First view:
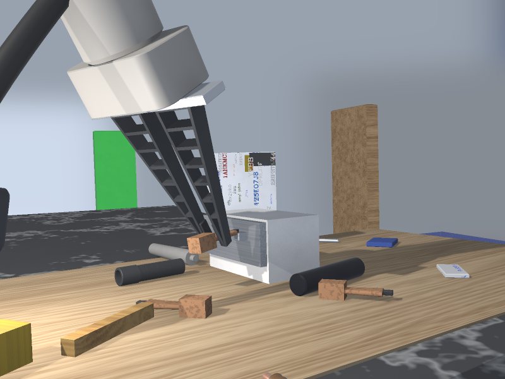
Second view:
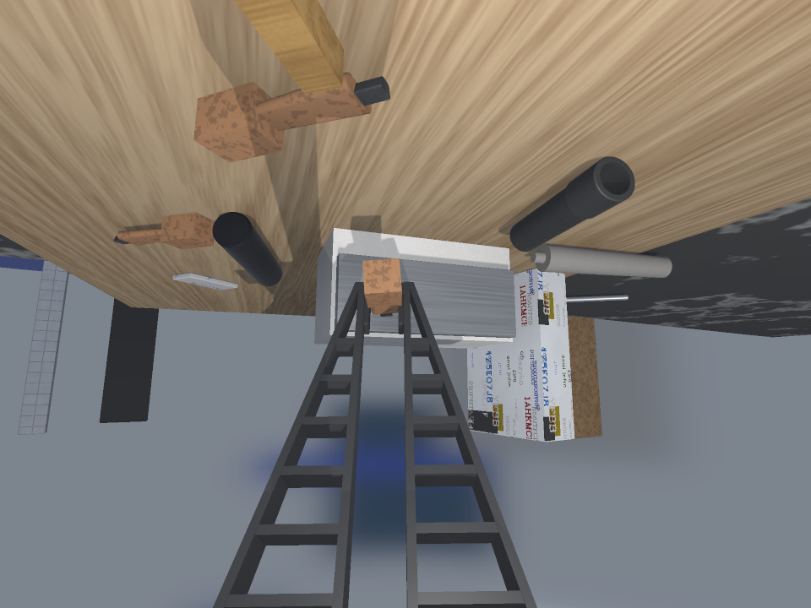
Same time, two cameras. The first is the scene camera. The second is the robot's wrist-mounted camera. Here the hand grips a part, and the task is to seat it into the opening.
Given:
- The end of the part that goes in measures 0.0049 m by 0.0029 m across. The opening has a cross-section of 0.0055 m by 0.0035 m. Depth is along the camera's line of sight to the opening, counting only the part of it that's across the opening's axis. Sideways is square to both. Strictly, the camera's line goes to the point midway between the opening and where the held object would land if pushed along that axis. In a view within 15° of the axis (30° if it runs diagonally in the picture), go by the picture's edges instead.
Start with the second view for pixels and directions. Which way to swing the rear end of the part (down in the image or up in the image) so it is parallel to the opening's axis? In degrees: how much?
14° down

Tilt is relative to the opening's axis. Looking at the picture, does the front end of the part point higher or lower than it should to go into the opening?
lower

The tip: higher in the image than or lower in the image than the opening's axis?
Lower

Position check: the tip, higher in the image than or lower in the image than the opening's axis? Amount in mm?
3 mm lower

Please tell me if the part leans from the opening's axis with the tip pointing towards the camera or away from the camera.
Away

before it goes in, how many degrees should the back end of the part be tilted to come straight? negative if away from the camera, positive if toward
-14°

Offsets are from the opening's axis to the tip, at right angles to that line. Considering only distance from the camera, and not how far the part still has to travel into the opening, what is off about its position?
It is too close to the camera
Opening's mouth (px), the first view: [235, 236]
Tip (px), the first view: [236, 230]
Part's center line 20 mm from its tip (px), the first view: [219, 237]
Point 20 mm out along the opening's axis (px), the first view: [212, 239]
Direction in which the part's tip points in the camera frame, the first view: [0.61, -0.15, 0.78]
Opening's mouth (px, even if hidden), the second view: [392, 302]
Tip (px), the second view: [386, 313]
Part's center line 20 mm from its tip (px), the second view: [384, 299]
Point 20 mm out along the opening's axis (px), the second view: [408, 293]
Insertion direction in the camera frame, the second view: [-0.33, 0.16, 0.93]
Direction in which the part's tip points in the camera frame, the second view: [-0.01, 0.27, 0.96]
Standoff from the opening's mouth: 1 mm
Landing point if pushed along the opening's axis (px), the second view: [385, 313]
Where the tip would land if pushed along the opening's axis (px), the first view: [237, 230]
